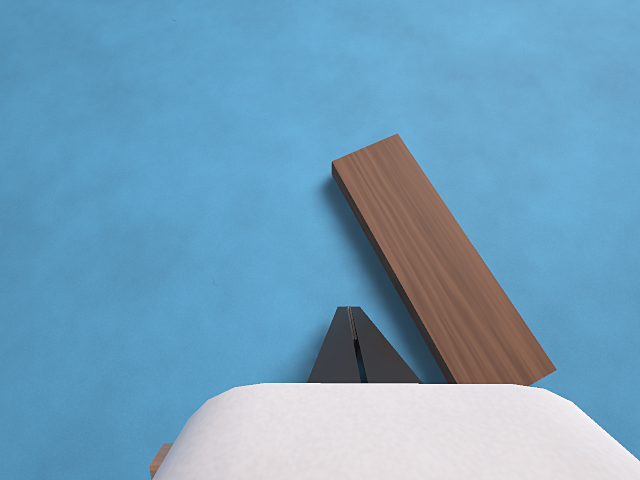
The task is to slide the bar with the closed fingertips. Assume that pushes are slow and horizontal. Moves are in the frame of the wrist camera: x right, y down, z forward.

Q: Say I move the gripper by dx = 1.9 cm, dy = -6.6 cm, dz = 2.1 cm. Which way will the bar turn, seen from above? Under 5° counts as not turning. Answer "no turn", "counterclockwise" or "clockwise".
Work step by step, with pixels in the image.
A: The push goes from [348, 314] to [378, 185].
In the image, it goes mostly up.
The center of mass is at [426, 256].
The push's line passes left of the center of mass.
Pushing up, left of the center of mass, turns it clockwise.
Answer: clockwise

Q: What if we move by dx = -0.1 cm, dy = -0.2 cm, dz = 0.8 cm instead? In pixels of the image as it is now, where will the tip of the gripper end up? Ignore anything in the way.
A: [344, 307]
